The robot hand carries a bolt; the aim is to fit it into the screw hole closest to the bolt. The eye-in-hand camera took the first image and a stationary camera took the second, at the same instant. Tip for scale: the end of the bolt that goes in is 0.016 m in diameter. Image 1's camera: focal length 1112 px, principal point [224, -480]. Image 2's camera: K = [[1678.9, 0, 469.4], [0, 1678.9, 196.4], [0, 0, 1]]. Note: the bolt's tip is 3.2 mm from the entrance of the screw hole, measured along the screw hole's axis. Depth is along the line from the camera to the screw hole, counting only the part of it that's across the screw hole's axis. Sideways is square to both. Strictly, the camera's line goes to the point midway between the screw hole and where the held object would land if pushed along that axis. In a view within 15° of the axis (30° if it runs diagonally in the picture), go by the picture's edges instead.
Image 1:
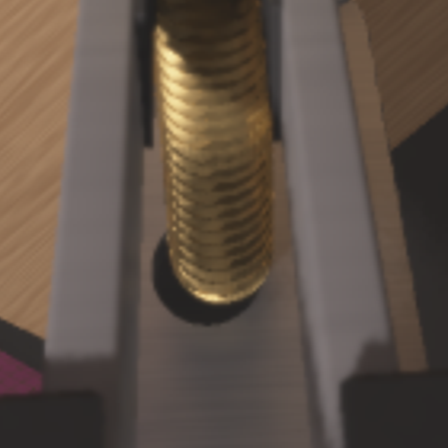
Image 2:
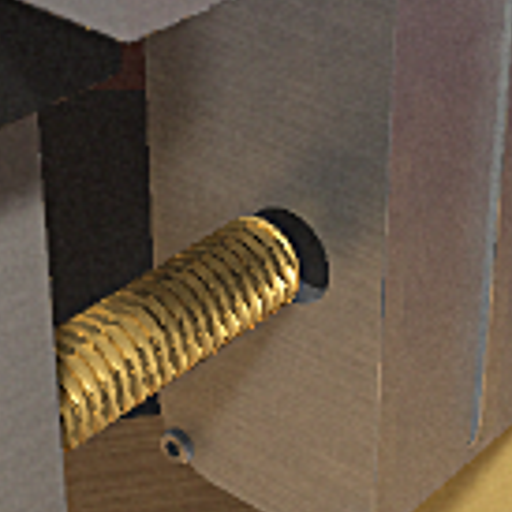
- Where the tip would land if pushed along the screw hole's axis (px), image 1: [222, 265]
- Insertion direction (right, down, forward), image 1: [0.02, 0.92, 0.39]
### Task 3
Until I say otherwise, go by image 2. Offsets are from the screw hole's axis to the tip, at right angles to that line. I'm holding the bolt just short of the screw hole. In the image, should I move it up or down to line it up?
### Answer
down
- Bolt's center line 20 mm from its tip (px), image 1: [217, 157]
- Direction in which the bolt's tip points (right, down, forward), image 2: [0.57, -0.40, 0.72]
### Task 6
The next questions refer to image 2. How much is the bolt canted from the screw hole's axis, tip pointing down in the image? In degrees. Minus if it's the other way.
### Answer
-0.5
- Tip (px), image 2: [263, 259]
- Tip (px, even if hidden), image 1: [222, 251]
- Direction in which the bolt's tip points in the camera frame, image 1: [0.03, 0.92, 0.39]
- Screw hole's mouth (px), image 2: [288, 255]
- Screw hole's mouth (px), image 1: [207, 266]
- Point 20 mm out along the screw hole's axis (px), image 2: [200, 311]
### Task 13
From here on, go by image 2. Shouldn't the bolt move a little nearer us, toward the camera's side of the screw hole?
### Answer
Yes
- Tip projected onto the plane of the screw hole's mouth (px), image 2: [277, 251]
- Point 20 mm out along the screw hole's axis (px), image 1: [204, 173]
